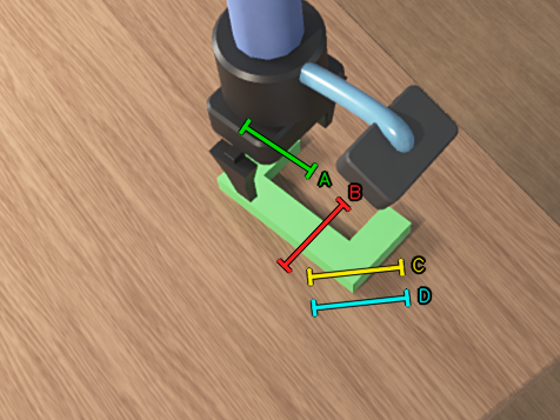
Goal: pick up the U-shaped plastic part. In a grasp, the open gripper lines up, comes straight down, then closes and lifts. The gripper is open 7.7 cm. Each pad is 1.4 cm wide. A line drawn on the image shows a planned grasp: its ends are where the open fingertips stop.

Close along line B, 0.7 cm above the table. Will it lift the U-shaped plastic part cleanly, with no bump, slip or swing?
Yes.
